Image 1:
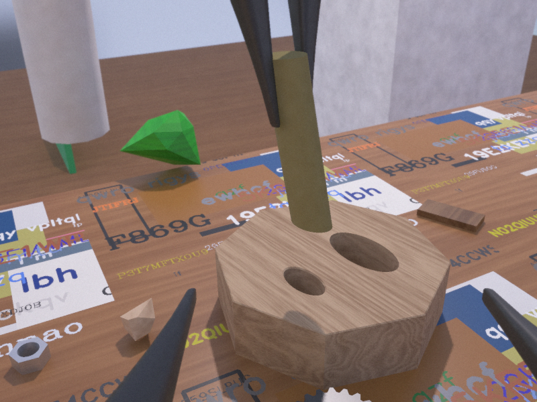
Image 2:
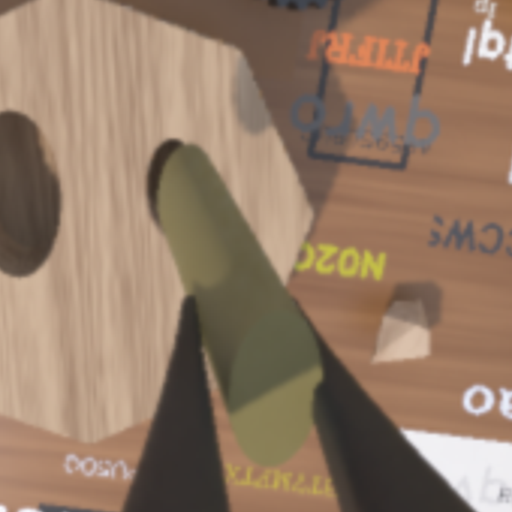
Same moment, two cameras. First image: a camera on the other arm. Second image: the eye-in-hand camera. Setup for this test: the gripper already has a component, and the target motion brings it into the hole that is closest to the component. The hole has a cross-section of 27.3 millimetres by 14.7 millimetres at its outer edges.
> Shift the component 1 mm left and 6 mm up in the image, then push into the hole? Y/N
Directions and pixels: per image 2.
No. That move goes the wrong way. Swing the component's rear end 6° left and 8° up in the image, pivoting on its leading end. Turn it 3° counterclockwise, as seen from its rear end. Move the component 1 mm left and 6 mm down in the image. Then guide it straight in.
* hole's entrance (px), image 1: (303, 280)
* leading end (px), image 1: (311, 222)
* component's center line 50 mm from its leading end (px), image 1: (294, 120)
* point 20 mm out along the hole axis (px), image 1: (304, 247)
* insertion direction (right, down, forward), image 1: [0.02, 0.88, 0.47]
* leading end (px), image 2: (187, 198)
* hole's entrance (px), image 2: (174, 188)
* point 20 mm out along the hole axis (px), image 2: (178, 205)
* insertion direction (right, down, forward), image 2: [0.01, -0.17, 0.99]
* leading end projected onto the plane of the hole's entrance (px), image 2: (178, 166)
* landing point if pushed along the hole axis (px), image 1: (309, 287)

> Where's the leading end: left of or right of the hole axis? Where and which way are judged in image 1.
right

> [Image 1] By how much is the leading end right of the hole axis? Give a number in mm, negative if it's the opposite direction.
+3

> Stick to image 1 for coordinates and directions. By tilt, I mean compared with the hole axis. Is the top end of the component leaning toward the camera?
No

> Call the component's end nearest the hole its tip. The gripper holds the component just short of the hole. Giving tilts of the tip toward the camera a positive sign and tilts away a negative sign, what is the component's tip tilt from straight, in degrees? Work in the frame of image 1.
+3°
